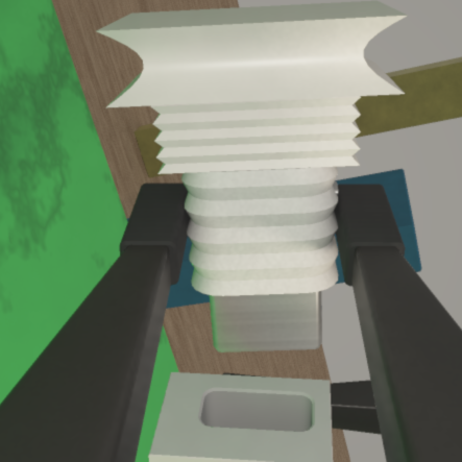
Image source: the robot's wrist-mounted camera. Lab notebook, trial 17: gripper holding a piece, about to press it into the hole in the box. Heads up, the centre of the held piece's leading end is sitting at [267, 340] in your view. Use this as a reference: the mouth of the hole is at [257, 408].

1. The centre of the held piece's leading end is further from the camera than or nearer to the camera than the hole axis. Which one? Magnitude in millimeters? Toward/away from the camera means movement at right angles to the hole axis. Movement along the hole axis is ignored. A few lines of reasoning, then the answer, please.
Leading end at [267, 340], hole at [257, 408]
Gap along the axis ≈ 23.9 mm
Pushed straight in, it lands at [267, 421]
Its miss has a component of 12.4 px nearer to the camera
Scale that way ≈ 3.21 px/mm
Offset = 12.4 / 3.21 = 3.9 mm
Answer: Nearer, 3.9 mm

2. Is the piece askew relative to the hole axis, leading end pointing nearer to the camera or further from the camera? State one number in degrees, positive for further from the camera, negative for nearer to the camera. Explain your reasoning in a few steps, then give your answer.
If it were straight, the piece would be seen about 50° from end-on
It's seen about 57° from end-on
Its rear end leans 57 - 50 = 7° further from the camera, so its leading end points nearer to the camera
Answer: -7

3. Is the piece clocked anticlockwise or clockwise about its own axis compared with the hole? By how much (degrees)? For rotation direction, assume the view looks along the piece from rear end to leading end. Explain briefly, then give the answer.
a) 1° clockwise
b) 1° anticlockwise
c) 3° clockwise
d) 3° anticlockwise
Across its leading end, its midline runs from [217, 341] to [318, 338]
Matched to the hole, that would run from [217, 340] to [318, 340]
So it's rolled about 3° anticlockwise
Answer: d

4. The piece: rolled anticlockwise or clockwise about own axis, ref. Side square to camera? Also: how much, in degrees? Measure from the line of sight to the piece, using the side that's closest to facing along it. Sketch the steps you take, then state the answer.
Across its leading end, its midline runs from [217, 341] to [318, 338]
Square to the camera, that would run from [217, 342] to [318, 338]
So it's rolled about 1° clockwise
Answer: Clockwise, 1°

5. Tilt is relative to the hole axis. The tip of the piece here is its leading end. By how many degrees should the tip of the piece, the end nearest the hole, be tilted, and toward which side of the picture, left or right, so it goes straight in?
3° to the left

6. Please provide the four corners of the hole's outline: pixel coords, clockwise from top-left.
[205, 388], [312, 394], [312, 430], [198, 424]

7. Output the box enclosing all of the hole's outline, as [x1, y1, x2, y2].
[198, 388, 312, 430]

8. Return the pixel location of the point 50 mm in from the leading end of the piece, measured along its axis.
[256, 110]

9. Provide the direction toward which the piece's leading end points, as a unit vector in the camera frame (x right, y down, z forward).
[0.05, 0.93, 0.37]

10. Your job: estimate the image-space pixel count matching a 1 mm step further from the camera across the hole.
3.1

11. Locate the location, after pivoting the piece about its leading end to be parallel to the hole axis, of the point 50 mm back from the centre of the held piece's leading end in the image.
[270, 119]
